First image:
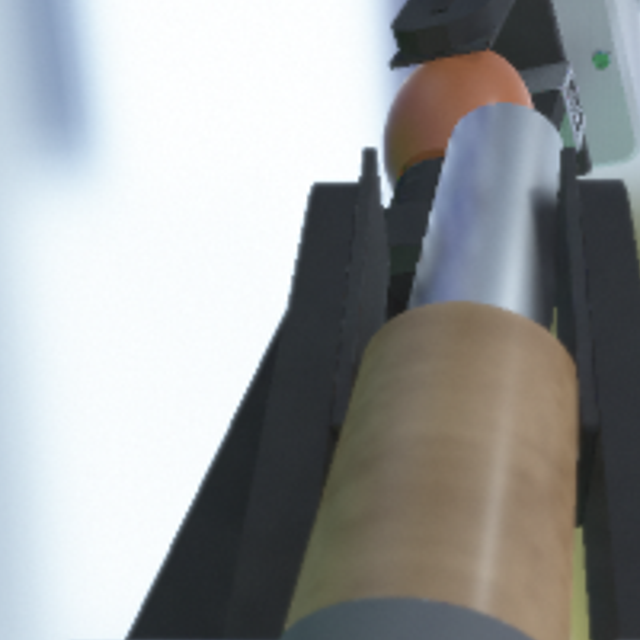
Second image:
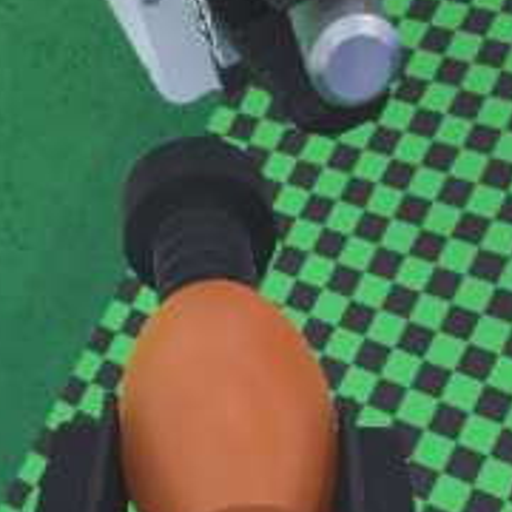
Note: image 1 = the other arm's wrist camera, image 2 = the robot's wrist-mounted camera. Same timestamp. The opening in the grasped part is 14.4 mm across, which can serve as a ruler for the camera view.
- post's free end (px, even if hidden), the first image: (507, 145)
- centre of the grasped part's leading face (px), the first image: (417, 312)
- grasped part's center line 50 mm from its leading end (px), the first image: (460, 131)
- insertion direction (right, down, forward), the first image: [-0.10, 0.59, -0.80]
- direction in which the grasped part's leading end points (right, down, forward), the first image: [-0.10, 0.59, -0.80]
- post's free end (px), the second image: (358, 68)
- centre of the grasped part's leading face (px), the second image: (195, 203)
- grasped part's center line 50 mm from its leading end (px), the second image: (227, 435)
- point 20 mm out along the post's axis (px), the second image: (388, 141)
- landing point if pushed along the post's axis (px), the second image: (194, 197)
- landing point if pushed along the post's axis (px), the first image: (415, 320)

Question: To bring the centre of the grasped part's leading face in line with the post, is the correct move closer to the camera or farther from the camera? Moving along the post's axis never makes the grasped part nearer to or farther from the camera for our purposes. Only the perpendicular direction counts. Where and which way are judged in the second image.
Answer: closer

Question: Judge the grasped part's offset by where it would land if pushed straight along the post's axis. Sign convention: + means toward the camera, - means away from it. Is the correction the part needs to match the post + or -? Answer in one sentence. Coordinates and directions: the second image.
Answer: The correction is +.

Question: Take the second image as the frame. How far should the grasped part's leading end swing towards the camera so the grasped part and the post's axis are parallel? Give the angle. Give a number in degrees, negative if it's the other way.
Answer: 0

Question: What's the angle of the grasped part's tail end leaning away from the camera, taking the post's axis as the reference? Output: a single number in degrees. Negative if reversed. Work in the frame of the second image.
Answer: 0
